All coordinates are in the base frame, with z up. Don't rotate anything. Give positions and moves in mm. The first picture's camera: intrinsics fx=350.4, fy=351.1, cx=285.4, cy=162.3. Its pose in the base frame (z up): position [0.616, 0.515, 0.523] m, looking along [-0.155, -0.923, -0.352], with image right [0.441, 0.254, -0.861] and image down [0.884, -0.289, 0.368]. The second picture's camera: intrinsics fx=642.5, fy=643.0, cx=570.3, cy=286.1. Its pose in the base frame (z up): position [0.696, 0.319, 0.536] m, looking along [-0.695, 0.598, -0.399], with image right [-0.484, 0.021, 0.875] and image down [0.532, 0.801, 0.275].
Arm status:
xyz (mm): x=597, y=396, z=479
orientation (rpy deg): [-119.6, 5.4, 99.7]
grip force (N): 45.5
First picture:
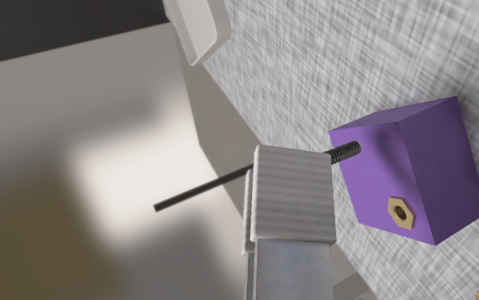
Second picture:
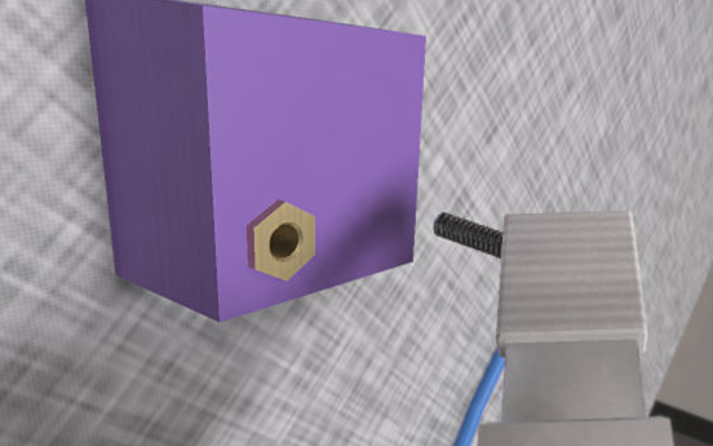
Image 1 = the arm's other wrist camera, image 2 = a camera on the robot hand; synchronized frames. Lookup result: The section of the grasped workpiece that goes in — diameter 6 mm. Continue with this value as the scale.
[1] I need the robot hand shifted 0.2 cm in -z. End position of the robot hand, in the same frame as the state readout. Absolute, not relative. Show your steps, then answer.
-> Now at x=597, y=396, z=479
Move by x=0, y=0, z=-2
x: 597 + 0 = 597
y: 396 + 0 = 396
z: 479 - 2 = 477
So: x=597, y=396, z=477
